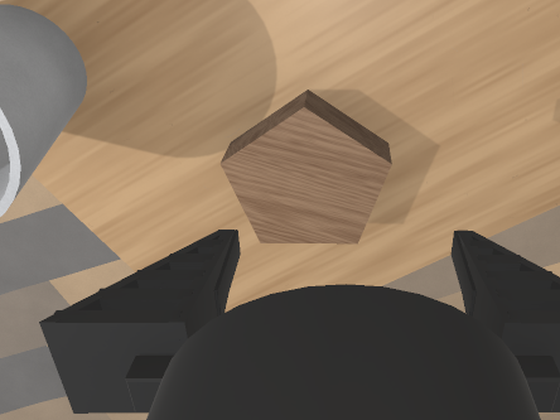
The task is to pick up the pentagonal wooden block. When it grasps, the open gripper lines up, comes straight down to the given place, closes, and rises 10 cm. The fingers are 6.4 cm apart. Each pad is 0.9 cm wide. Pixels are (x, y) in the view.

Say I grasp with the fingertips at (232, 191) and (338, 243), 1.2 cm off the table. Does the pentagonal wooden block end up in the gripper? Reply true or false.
false
